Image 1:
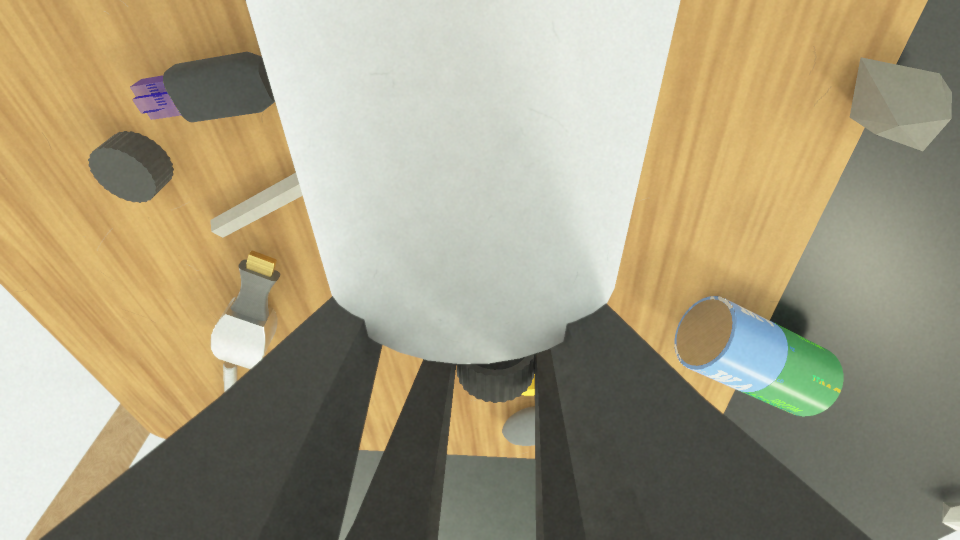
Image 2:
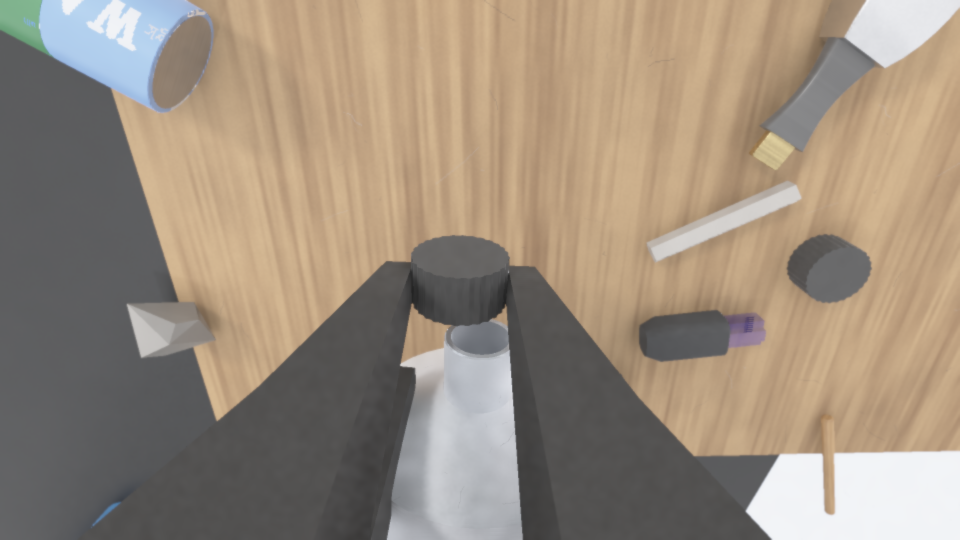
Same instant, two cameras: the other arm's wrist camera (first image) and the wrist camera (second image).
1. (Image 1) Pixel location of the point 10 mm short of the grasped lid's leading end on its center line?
(495,364)
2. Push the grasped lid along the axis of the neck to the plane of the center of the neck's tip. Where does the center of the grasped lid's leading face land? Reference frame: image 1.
(496,322)
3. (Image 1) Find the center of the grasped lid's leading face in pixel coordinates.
(495,342)
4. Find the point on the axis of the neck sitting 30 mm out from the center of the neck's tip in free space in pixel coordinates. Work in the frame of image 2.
(486,228)
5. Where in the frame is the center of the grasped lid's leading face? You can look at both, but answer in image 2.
(459,299)
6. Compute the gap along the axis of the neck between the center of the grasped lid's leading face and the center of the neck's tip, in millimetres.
8.7
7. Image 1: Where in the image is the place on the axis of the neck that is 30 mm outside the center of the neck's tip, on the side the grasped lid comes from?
(476,394)
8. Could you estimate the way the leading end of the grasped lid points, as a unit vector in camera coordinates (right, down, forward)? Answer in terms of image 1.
[-0.02, -0.75, -0.66]
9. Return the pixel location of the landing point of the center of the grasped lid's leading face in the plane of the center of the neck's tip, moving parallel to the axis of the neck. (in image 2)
(458,328)
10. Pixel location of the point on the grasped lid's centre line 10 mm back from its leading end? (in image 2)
(460,264)
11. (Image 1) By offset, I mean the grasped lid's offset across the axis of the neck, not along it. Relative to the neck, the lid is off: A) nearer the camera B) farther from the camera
B
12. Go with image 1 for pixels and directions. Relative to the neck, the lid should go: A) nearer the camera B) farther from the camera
A
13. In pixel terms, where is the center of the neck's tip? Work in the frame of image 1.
(474,330)
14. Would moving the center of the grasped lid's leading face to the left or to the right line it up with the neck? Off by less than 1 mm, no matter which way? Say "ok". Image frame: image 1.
Left
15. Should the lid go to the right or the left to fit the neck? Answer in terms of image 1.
It should go to the left.
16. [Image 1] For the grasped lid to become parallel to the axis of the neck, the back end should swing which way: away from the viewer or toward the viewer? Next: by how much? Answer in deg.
0°
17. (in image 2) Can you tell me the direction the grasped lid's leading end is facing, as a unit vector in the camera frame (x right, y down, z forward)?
[-0.04, 0.88, 0.46]
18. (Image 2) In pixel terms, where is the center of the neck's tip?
(480,336)
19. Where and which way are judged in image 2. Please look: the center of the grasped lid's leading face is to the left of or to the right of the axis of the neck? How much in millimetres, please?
5.8 mm left
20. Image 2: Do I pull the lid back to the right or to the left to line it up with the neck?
right
